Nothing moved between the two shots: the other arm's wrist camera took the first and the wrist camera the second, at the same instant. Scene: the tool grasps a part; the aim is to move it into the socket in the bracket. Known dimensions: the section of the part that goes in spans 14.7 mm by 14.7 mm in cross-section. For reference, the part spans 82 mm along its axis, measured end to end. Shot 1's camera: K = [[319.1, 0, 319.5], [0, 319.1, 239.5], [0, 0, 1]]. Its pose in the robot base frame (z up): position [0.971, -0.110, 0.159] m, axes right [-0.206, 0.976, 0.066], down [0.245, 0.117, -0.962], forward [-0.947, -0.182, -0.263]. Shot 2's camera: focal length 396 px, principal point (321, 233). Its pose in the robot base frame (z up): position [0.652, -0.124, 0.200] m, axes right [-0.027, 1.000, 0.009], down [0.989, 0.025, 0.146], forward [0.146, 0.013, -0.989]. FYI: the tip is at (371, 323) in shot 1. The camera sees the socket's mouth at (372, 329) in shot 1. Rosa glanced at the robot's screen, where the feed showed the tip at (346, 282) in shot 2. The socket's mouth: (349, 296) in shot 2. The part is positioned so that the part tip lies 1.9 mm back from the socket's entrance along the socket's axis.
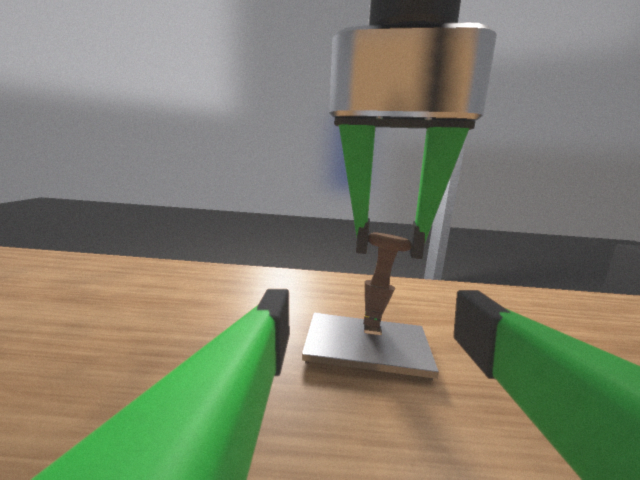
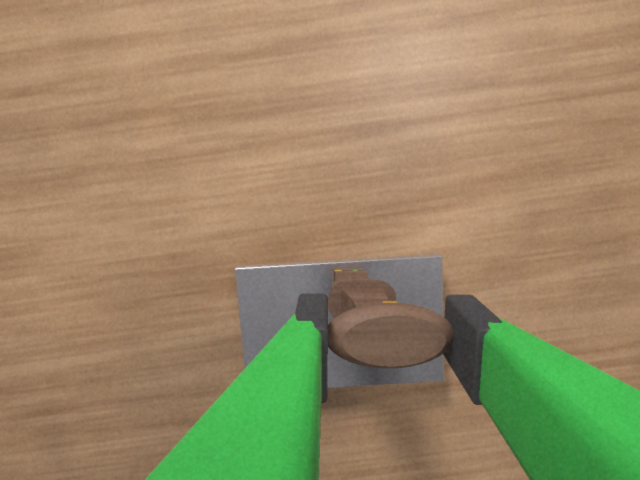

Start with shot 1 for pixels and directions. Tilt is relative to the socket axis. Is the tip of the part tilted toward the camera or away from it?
toward
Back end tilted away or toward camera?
away
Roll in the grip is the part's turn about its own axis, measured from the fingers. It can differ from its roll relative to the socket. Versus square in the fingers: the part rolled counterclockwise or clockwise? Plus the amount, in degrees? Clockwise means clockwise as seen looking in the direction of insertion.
clockwise, 1 degree
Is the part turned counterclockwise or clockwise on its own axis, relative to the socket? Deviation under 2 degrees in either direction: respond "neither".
clockwise
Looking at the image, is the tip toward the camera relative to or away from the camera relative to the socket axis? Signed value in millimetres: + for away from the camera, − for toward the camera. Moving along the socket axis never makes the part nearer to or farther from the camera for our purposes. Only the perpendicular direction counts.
7
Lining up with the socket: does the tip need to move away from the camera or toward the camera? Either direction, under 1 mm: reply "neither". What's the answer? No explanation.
toward
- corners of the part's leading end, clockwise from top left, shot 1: (364, 318), (379, 321), (378, 328), (363, 324)
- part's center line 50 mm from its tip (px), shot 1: (382, 271)
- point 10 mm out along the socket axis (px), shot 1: (374, 319)
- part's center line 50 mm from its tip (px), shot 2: (369, 310)
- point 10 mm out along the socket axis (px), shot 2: (351, 302)
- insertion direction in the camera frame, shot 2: [-0.01, -0.15, 0.99]
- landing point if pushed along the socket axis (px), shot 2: (346, 281)
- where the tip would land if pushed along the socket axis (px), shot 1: (371, 324)
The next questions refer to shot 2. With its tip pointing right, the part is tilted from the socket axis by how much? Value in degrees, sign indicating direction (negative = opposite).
-6
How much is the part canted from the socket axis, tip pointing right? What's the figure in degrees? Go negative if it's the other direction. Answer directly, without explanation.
-6
